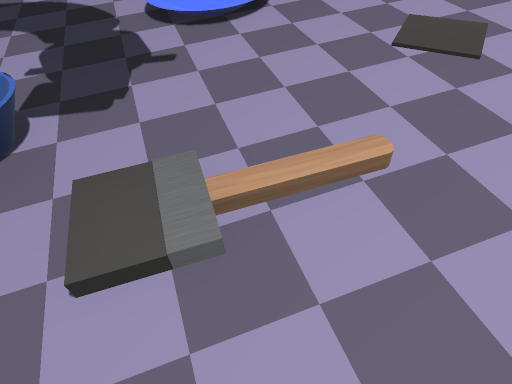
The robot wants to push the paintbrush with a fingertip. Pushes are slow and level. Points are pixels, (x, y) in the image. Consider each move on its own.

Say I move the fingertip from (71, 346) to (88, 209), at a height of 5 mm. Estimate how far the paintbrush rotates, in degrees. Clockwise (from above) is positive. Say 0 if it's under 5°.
29

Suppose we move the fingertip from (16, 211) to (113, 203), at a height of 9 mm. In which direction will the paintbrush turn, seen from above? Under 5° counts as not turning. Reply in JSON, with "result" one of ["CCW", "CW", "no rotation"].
{"result": "no rotation"}

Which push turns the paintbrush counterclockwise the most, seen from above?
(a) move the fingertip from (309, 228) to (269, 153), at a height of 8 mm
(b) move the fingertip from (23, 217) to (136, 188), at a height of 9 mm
(a)
